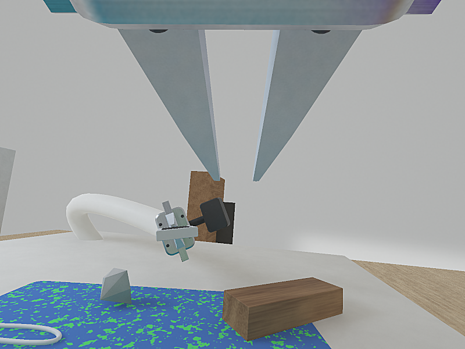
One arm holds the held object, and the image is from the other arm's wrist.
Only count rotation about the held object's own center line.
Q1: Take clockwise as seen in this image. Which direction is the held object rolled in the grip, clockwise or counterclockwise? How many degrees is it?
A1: 16° clockwise
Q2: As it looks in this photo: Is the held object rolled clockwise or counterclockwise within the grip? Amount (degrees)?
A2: 16° clockwise
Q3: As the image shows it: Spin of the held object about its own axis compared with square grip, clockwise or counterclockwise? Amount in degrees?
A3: 16° clockwise
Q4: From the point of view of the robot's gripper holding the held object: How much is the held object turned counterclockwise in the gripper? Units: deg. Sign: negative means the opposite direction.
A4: 16
